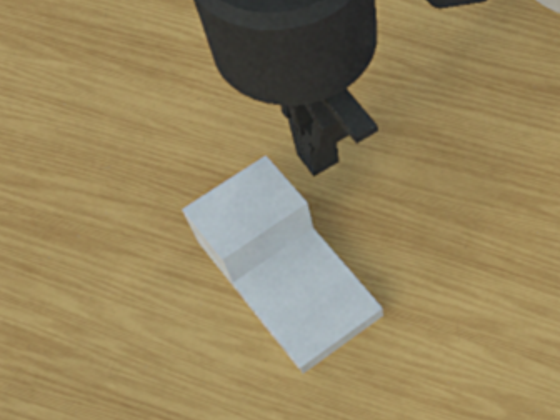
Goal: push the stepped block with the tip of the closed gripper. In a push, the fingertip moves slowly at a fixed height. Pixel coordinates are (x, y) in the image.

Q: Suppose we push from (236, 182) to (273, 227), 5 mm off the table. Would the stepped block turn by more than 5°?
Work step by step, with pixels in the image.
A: In the image, it goes mostly down.
The center of mass is at (268, 246). Projected to the push's height, it's at (271, 254).
The push's line passes right of the center of mass.
Pushing down, right of the center of mass, turns it clockwise.
Answer: Yes.
